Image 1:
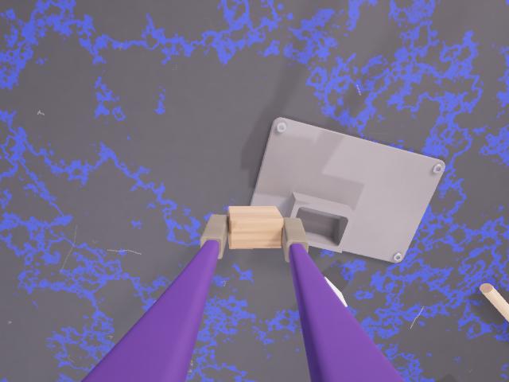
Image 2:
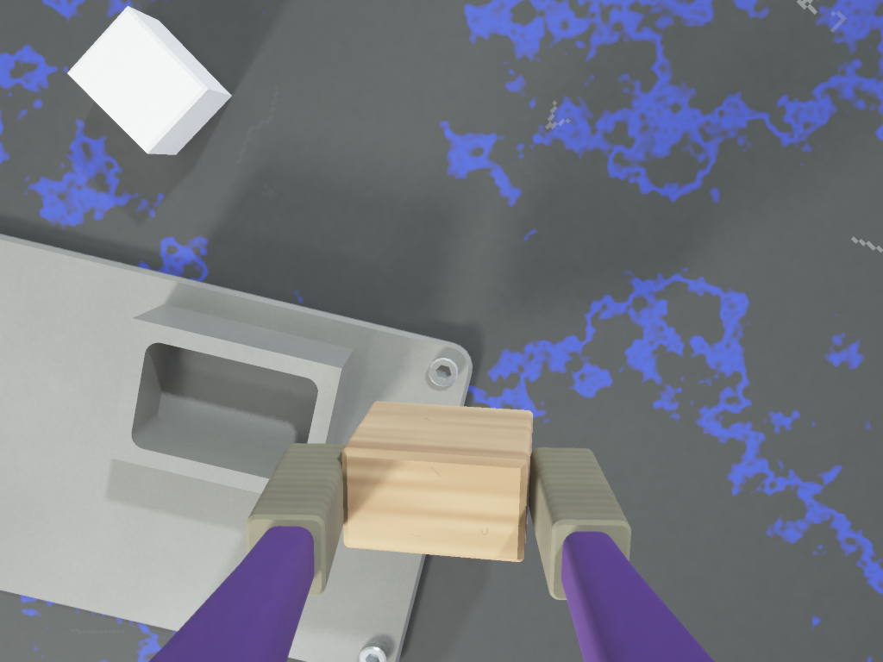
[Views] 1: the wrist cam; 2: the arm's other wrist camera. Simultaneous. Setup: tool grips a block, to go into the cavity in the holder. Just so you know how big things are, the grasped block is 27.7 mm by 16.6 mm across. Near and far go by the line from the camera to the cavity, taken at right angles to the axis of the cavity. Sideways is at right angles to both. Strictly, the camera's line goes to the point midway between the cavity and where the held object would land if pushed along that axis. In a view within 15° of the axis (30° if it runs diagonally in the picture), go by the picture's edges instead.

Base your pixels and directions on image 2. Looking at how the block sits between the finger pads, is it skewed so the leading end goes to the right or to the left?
Right

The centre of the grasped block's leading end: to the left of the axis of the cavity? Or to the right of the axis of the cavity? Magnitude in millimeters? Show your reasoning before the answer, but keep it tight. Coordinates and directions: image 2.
Leading end at [451, 448], cavity at [223, 413]
Gap along the axis ≈ 2.0 mm
Pushed straight in, it lands at [452, 444]
Its miss has a component of 218.1 px to the right
Scale that way ≈ 5.65 px/mm
Offset = 218.1 / 5.65 = 38.6 mm
=> Right, 38.6 mm

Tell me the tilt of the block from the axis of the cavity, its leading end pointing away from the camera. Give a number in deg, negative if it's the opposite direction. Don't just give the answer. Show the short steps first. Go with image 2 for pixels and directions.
If it were straight, the block would be seen about 19° from end-on
It's seen about 24° from end-on
Its tail end leans 24 - 19 = 5° further from the camera, so its leading end points nearer to the camera
=> -5

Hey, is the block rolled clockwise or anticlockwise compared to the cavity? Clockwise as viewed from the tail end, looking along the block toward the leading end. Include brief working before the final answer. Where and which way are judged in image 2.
Across its leading end, its midline runs from [379, 443] to [526, 453]
Matched to the cavity, that would run from [380, 429] to [523, 468]
So it's rolled about 12° anticlockwise
=> Anticlockwise

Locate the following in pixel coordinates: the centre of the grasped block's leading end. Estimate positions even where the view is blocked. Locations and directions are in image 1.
[251, 219]

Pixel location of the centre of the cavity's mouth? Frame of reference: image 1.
[319, 227]

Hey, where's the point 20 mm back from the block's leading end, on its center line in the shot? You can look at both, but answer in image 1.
[256, 232]

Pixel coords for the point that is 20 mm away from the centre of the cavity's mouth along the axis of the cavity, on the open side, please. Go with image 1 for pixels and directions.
[327, 242]

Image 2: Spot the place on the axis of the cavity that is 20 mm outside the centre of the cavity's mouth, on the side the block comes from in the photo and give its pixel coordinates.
[185, 451]

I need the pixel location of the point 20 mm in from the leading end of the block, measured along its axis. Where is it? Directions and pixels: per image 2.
[434, 499]

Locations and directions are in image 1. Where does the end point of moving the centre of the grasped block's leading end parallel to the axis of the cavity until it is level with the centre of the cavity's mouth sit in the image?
[251, 217]

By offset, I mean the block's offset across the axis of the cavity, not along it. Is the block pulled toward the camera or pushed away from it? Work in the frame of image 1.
pulled

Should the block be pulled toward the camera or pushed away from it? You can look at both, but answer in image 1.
pushed
